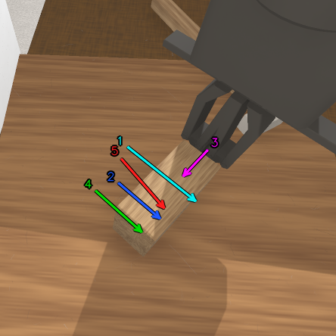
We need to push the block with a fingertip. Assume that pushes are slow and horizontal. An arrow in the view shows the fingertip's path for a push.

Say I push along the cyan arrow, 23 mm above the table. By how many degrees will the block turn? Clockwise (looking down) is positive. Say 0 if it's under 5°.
53
